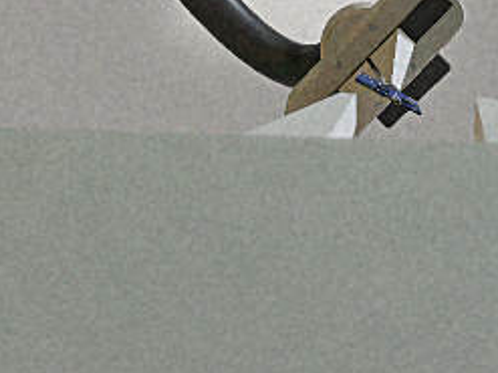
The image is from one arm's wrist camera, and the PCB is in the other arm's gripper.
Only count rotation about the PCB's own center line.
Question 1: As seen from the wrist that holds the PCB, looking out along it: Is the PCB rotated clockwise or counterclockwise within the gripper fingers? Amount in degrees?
clockwise, 15.7 deg
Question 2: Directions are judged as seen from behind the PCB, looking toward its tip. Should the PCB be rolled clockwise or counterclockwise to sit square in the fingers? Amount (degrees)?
counterclockwise, 15.7 deg
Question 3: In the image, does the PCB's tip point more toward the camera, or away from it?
toward
